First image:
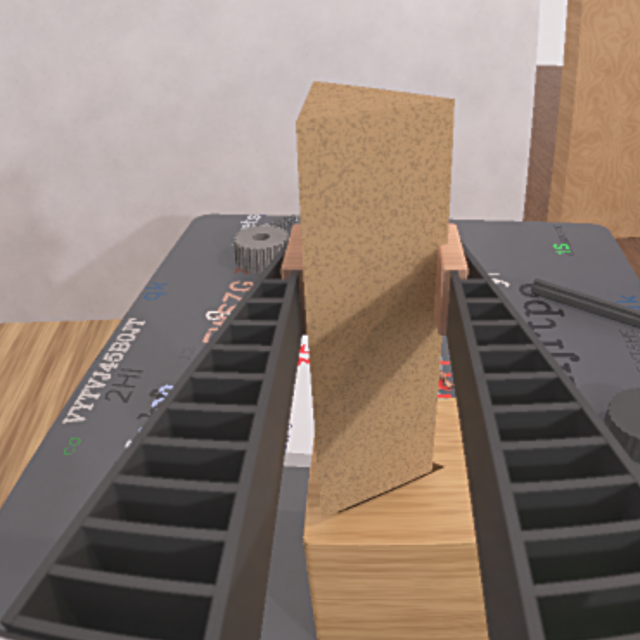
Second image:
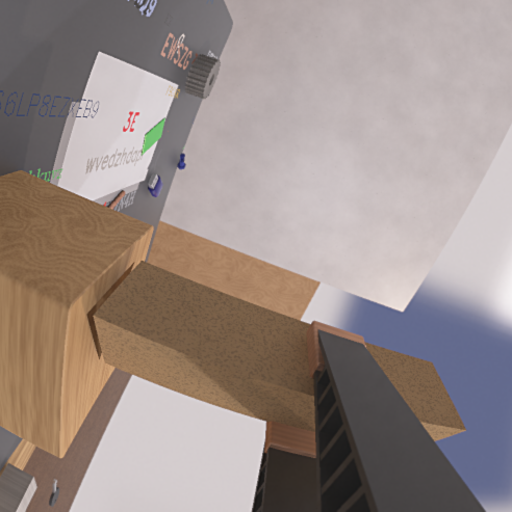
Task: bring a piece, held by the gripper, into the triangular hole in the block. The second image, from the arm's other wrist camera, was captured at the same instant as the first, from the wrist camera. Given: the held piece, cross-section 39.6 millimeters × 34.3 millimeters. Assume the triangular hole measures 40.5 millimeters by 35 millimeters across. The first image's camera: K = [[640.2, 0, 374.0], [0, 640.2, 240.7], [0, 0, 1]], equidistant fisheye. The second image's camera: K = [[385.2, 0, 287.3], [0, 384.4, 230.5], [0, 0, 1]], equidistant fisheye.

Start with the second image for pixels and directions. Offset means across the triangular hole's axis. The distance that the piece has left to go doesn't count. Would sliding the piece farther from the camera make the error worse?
No
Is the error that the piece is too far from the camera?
No
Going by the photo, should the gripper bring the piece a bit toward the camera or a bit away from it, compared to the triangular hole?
A bit away from the camera, 7 mm.
